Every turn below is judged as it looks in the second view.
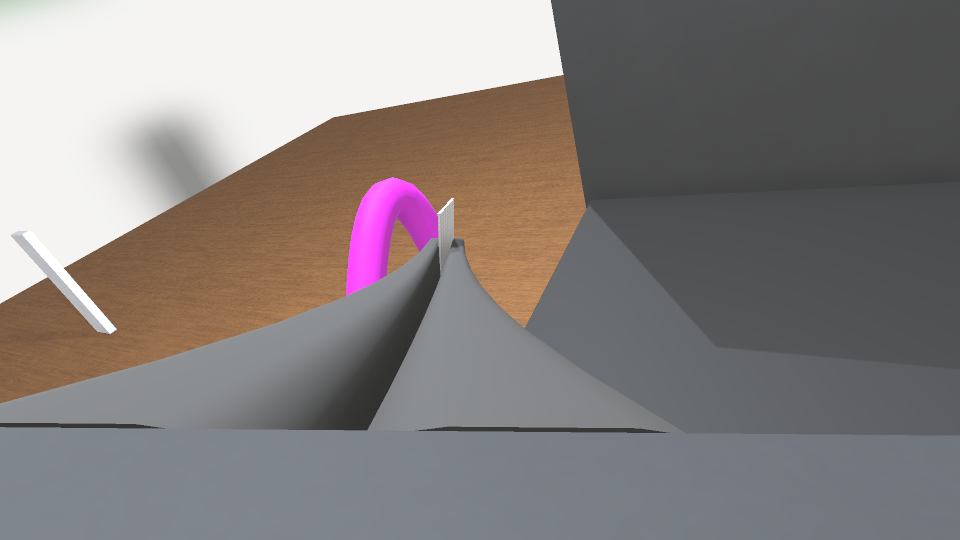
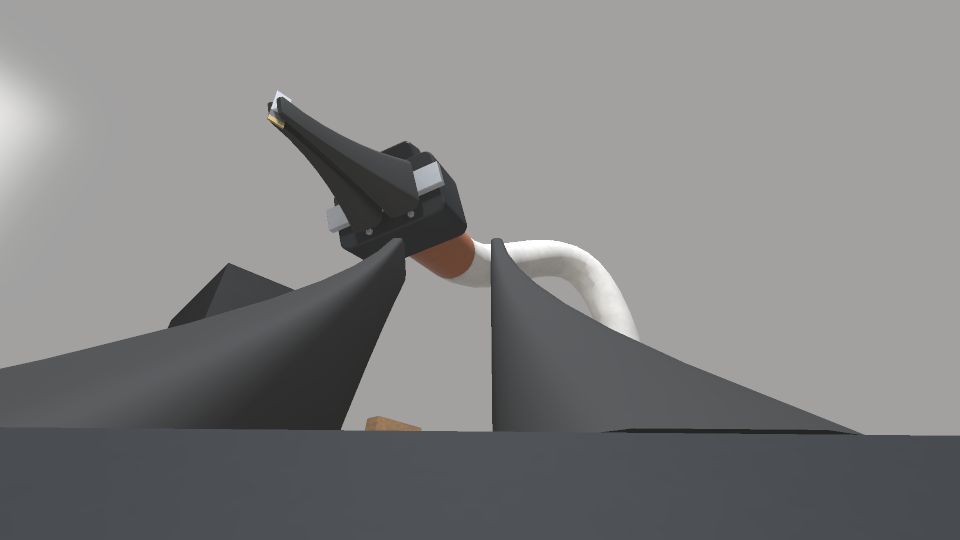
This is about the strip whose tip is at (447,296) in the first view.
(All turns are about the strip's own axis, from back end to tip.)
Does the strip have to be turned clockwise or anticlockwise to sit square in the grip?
Clockwise
